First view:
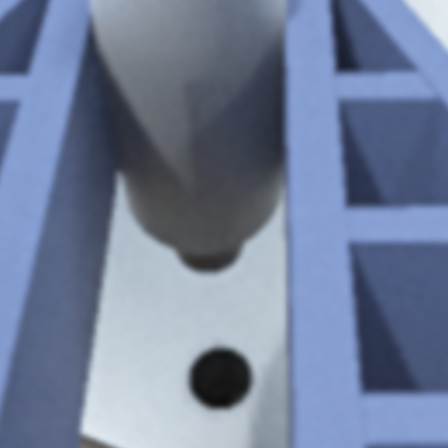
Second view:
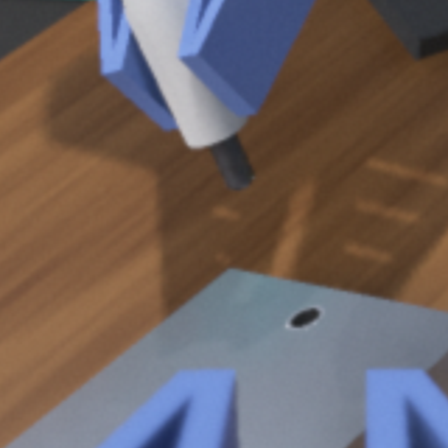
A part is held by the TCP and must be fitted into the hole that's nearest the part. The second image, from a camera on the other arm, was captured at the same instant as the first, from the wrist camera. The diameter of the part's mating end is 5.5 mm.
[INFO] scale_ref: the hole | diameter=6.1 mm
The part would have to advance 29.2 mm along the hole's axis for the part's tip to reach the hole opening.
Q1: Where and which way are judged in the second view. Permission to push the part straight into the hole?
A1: Yes. It's lined up and straight, so slide it straight in.
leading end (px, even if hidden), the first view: [209, 245]
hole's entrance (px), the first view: [220, 378]
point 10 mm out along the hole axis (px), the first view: [217, 337]
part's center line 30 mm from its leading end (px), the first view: [192, 37]
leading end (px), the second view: [242, 184]
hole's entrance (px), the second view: [305, 318]
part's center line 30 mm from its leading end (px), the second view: [170, 28]
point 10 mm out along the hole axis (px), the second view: [284, 274]
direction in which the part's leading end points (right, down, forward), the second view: [0.34, 0.79, 0.51]
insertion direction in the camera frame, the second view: [0.34, 0.79, 0.51]
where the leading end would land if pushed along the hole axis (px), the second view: [305, 318]
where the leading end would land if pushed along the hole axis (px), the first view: [220, 378]
